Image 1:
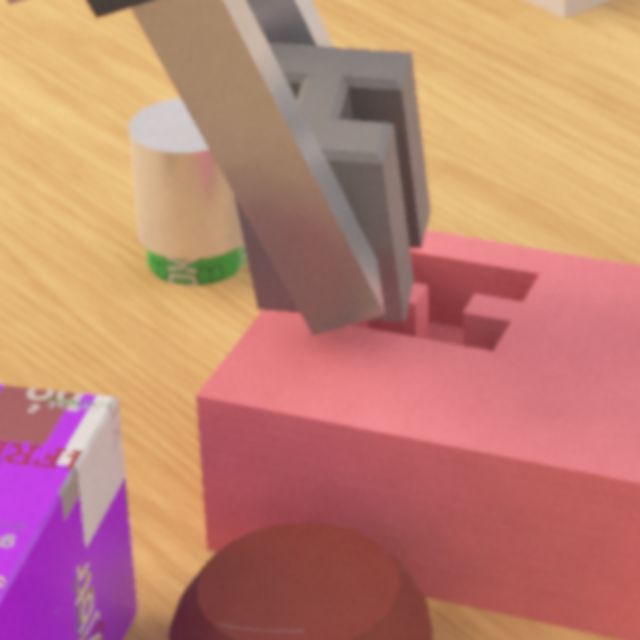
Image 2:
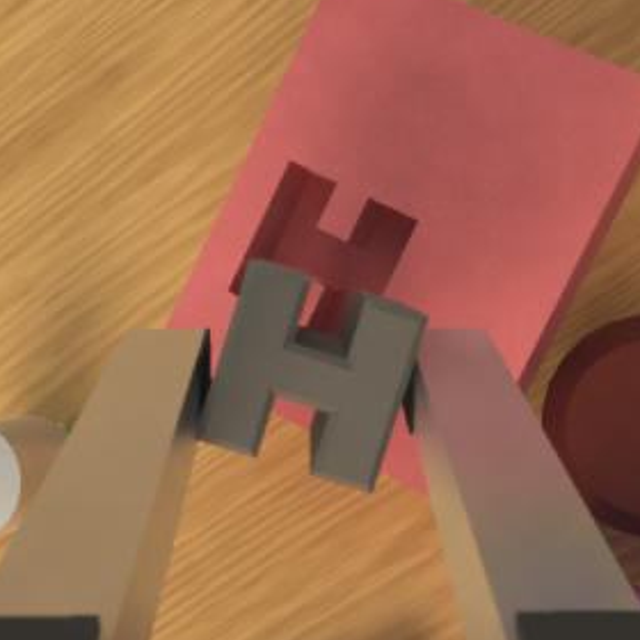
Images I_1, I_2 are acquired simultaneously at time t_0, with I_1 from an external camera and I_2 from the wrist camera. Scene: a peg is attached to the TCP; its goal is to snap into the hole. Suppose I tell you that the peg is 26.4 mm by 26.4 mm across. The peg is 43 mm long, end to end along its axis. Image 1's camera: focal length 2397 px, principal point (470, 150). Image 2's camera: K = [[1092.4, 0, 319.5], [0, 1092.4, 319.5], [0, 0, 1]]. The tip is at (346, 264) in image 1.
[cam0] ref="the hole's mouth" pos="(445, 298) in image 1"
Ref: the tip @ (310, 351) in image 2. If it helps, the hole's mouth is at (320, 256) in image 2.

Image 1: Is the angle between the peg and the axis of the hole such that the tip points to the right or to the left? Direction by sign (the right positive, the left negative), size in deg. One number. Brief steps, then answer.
Tip at (346, 264)
30 mm back along its center line: (327, 148)
If it were straight, that would be at (341, 116)
The difference has a component of 13.1 px to the left
At about 5.84 px/mm, that's 13.1 / 5.84 = 2.2 mm
Its back end leans asin(2.2 / 30) = 4° that way, so its tip points to the right
Final answer: +4

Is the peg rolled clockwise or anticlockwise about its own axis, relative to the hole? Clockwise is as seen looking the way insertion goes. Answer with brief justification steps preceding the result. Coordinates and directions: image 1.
Across its tip, its midline runs from (281, 258) to (411, 269)
Matched to the hole, that would run from (284, 251) to (409, 277)
So it's rolled about 9° anticlockwise
Final answer: anticlockwise

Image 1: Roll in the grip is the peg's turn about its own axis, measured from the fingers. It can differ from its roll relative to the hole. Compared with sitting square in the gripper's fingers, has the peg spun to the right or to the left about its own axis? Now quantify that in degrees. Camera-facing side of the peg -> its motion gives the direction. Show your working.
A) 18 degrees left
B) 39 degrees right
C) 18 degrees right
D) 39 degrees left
Across its tip, its midline runs from (281, 258) to (411, 269)
Square in the fingers, that would run from (279, 274) to (412, 254)
So it's rolled about 18° to the left
Final answer: A

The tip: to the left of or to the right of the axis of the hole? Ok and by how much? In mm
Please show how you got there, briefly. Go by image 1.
Tip at (346, 264), hole at (445, 298)
Gap along the axis ≈ 9.4 mm
Pushed straight in, it lands at (347, 308)
Its miss has a component of 97.6 px to the left
Scale that way ≈ 5.52 px/mm
Offset = 97.6 / 5.52 = 17.7 mm
Final answer: left, 17.7 mm

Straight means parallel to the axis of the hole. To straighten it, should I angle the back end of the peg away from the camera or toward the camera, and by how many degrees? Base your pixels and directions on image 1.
Away from the camera, 17 degrees

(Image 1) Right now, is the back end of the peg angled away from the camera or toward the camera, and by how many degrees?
Toward the camera, 17 degrees

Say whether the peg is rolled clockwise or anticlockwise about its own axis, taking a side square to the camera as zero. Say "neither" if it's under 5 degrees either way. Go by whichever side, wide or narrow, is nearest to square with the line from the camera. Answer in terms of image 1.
clockwise

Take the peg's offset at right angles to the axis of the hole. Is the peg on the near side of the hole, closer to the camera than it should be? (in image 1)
Yes
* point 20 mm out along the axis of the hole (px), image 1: (444, 203)
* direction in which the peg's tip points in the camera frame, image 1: [0.07, 0.69, 0.72]
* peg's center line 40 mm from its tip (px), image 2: (311, 377)
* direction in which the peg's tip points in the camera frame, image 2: [-0.01, -0.06, 1.00]
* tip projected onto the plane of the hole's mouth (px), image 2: (324, 352)

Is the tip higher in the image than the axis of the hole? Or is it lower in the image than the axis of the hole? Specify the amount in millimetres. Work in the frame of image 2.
lower, 17.3 mm

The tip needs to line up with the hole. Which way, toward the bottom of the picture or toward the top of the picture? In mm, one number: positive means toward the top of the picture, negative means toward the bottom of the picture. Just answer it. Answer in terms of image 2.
+17.3
